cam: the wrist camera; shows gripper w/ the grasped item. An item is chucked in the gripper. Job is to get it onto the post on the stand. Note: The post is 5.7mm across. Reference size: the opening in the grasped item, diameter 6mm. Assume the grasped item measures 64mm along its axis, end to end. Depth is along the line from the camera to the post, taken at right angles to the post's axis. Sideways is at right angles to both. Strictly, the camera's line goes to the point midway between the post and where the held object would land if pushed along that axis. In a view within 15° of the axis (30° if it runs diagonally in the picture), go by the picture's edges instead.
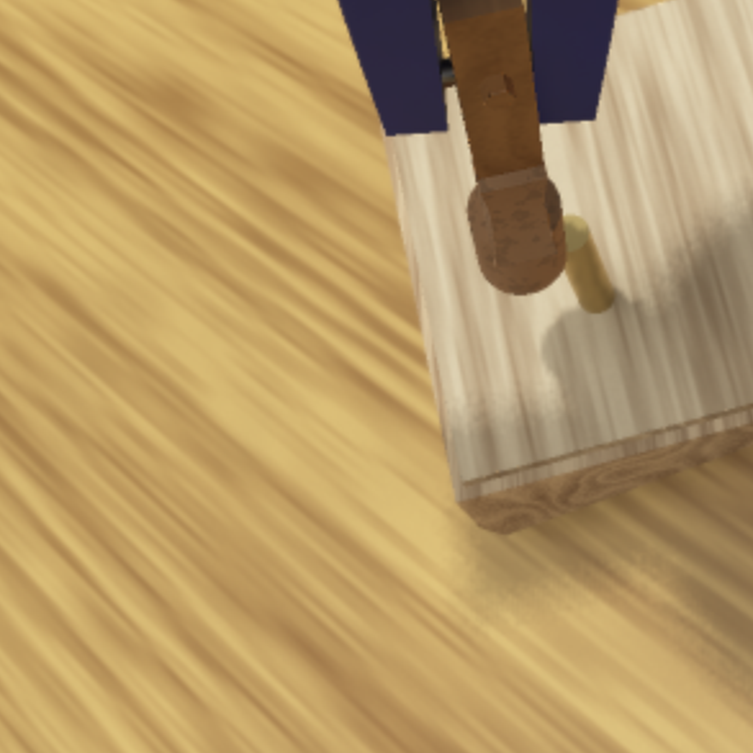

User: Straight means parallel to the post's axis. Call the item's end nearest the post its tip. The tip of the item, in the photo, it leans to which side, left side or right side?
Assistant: left
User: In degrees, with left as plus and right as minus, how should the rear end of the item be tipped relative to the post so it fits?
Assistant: +8°
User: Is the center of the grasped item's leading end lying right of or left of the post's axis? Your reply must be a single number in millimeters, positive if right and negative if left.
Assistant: -7.1
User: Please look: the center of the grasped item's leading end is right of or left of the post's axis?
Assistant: left
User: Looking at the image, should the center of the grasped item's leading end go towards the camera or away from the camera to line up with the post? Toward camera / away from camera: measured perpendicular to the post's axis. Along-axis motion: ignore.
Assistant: away
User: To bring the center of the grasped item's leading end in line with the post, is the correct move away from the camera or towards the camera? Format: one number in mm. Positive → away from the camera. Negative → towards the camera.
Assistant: 3.1
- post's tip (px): [569, 233]
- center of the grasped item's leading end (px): [522, 255]
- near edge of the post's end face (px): [577, 249]
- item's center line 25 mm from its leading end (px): [506, 164]
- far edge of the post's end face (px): [561, 216]
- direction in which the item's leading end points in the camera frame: [0.07, 0.41, 0.91]
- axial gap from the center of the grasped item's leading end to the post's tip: 6.2 mm
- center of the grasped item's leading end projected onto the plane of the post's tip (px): [531, 273]
